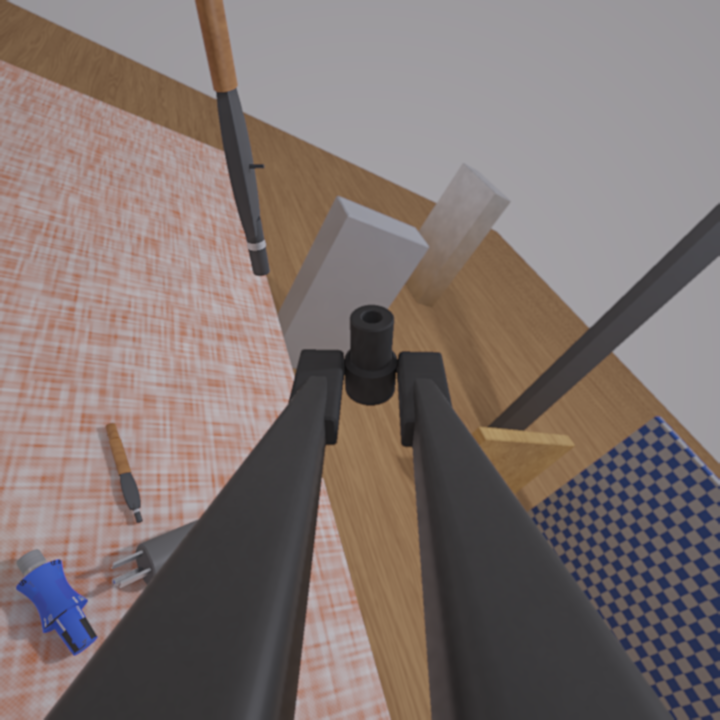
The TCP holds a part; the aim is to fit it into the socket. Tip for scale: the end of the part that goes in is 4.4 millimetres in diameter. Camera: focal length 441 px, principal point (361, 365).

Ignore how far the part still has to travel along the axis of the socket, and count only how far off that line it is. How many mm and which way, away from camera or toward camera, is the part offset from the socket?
21 mm away from the camera.
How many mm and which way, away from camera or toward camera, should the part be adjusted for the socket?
21 mm toward the camera.
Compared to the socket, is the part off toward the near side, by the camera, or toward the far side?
Toward the far side, 21 mm.
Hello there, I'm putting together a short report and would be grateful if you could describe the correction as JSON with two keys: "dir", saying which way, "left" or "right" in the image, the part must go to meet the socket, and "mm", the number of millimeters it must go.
{"dir": "right", "mm": 26}
